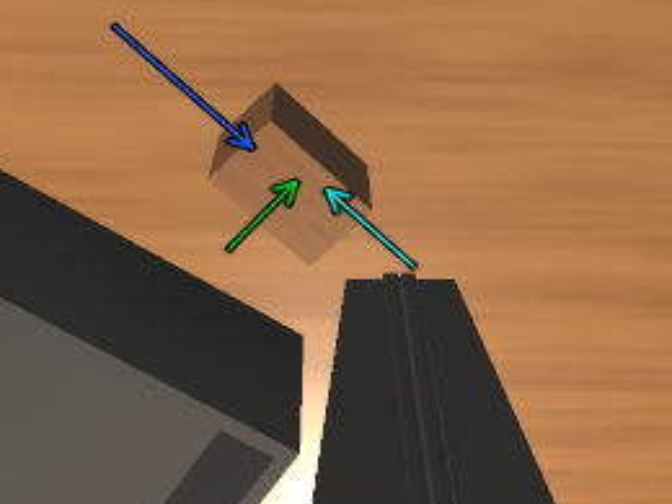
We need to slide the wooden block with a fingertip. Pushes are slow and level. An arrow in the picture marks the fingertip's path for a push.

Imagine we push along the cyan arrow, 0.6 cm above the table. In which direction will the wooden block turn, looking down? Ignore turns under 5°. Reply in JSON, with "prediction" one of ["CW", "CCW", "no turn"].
{"prediction": "no turn"}
